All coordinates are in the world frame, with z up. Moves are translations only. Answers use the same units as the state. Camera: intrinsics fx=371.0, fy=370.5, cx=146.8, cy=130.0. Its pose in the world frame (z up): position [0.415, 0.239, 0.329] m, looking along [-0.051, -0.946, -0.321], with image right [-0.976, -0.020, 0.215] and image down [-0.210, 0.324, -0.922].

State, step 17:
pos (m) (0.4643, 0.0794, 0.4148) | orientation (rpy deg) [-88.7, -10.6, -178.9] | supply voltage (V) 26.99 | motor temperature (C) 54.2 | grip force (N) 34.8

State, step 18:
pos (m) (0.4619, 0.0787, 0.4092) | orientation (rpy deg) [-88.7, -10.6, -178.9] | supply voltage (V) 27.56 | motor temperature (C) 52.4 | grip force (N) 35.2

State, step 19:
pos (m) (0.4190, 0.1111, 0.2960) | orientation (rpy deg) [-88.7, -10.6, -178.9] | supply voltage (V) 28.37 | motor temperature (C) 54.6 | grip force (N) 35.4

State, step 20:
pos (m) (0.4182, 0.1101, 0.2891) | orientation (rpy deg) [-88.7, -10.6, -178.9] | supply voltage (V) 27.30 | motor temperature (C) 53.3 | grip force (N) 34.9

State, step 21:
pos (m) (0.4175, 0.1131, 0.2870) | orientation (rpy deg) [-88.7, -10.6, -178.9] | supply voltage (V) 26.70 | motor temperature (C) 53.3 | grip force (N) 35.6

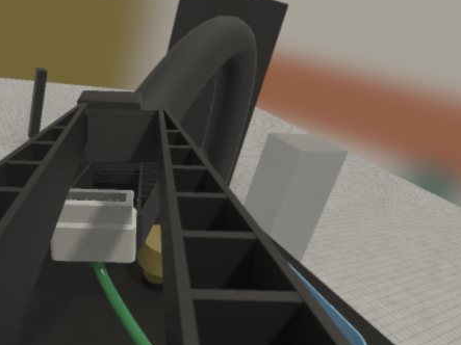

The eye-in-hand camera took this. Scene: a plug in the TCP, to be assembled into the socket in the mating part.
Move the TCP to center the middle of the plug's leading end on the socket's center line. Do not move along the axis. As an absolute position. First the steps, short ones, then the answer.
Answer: Now at (0.4175, 0.1131, 0.2870)
Move by (0.0110, -0.0067, -0.0018)
x: 0.4175 + 0.0110 = 0.4285
y: 0.1131 - 0.0067 = 0.1064
z: 0.2870 - 0.0018 = 0.2852
=> (0.4285, 0.1064, 0.2852)

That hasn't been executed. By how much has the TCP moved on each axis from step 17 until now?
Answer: (-0.0468, 0.0337, -0.1278)

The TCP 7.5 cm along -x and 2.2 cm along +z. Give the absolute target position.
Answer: (0.3425, 0.1131, 0.3090)
